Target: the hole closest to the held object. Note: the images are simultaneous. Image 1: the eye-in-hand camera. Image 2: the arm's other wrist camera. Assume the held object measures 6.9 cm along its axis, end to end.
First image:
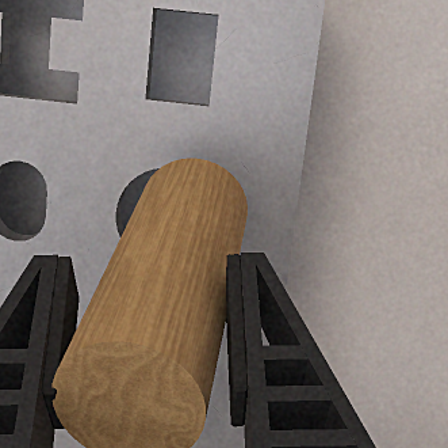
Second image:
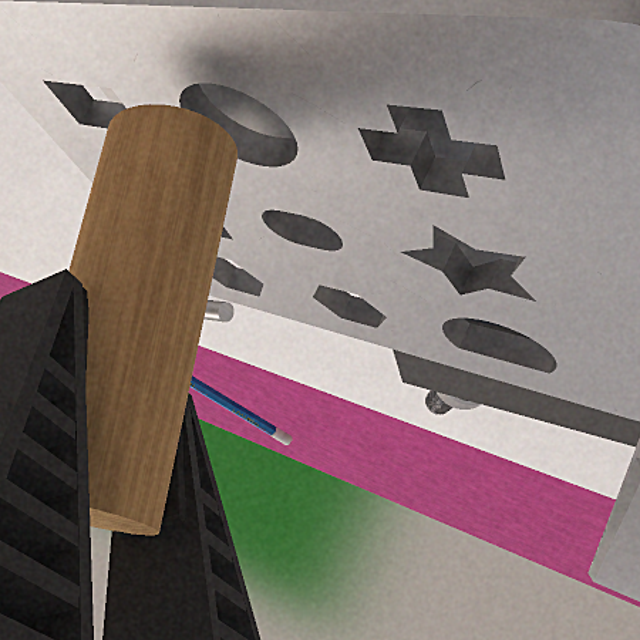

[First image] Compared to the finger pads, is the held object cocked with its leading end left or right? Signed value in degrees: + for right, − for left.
+9
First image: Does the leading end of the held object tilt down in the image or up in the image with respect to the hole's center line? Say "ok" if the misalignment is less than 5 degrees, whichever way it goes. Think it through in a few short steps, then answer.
Leading end at (194, 207)
50 mm back along its center line: (152, 334)
If it were straight, that would be at (172, 262)
The difference has a component of 76.0 px down in the image
At about 5.55 px/mm, that's 76.0 / 5.55 = 13.7 mm
Its tail end leans asin(13.7 / 50) = 16° that way, so its leading end points up in the image
So: Up
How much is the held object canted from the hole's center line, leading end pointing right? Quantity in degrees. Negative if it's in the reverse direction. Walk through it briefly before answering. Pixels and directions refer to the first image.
Leading end at (194, 207)
50 mm back along its center line: (152, 334)
If it were straight, that would be at (172, 262)
The difference has a component of 22.5 px left
At about 5.75 px/mm, that's 22.5 / 5.75 = 3.9 mm
Its tail end leans asin(3.9 / 50) = 4° that way, so its leading end points right
So: +4
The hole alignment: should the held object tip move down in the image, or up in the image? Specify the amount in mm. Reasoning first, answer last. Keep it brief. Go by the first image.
Leading end at (194, 207), hole at (166, 218)
Gap along the axis ≈ 10.6 mm
Pushed straight in, it lands at (197, 199)
Its miss has a component of 19.5 px up in the image
Scale that way ≈ 4.04 px/mm
Offset = 19.5 / 4.04 = 4.8 mm
So: 4.8 mm down
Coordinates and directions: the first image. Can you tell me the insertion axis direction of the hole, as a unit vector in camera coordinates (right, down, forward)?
[0.07, -0.24, 0.97]
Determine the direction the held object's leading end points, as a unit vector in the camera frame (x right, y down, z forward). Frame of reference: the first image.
[0.14, -0.49, 0.86]
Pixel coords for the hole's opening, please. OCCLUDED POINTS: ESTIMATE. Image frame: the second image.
(237, 127)
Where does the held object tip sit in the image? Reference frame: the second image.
(172, 145)
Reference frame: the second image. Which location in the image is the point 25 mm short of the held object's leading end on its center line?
(143, 265)
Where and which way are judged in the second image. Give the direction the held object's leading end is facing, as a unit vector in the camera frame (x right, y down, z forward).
[0.21, -0.92, 0.34]
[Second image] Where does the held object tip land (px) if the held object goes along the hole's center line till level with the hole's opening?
(198, 99)
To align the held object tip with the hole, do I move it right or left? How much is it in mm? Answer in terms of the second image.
9.0 mm right
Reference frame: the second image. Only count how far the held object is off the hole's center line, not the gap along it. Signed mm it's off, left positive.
9.0 mm
